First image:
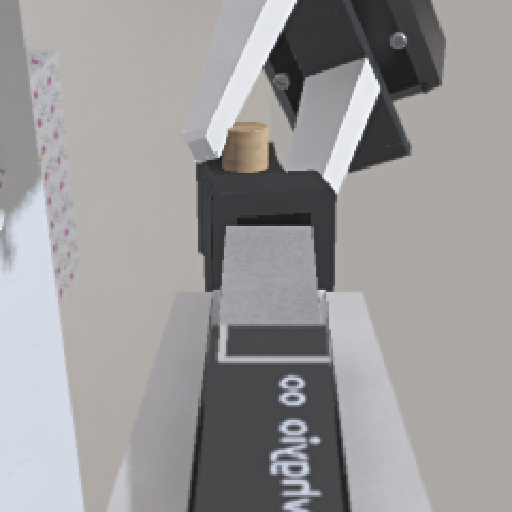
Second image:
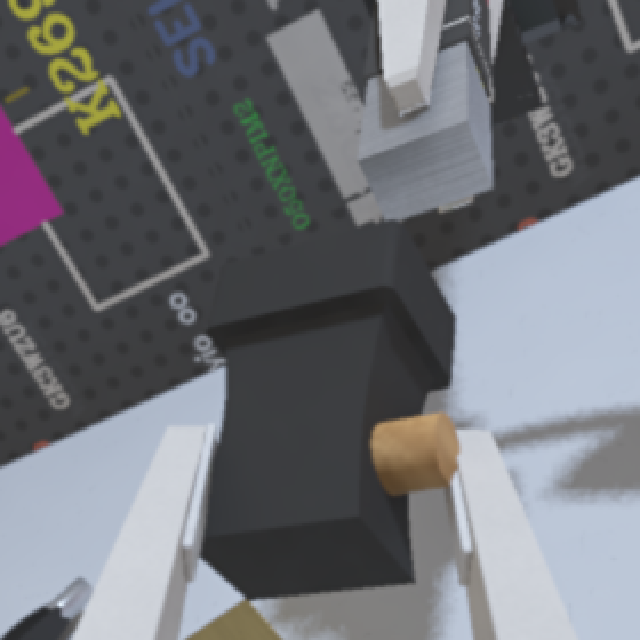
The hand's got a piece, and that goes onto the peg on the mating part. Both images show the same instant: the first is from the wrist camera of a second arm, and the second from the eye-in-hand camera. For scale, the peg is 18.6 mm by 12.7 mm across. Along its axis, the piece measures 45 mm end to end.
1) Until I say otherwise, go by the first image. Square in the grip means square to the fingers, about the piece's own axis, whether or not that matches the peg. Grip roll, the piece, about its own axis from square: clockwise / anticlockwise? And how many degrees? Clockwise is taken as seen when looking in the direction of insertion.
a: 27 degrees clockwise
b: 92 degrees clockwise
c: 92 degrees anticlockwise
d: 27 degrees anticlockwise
d
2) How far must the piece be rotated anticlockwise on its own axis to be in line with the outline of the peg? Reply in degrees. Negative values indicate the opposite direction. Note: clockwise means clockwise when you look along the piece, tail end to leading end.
-1
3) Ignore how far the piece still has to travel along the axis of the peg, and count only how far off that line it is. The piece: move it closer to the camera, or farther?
Closer
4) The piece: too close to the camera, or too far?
Too far
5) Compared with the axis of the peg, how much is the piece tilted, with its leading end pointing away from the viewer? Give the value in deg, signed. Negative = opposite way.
-7
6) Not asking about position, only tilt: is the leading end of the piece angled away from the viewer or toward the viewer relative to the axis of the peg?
toward
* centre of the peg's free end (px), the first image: (269, 280)
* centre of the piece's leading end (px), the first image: (274, 266)
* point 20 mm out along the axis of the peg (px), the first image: (269, 224)
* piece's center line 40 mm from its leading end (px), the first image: (239, 204)
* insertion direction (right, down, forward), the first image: [0.00, 0.50, -0.87]
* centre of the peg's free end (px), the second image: (425, 174)
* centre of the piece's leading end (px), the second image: (339, 293)
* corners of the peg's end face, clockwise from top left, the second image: (357, 160), (467, 120), (493, 188), (386, 224)
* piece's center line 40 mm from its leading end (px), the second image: (303, 528)
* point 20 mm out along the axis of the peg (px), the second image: (422, 242)
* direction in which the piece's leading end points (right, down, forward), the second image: [0.13, -0.84, 0.53]
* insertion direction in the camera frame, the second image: [0.10, -0.70, 0.71]
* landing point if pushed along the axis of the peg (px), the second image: (353, 194)
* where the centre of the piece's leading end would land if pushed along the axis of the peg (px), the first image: (275, 348)
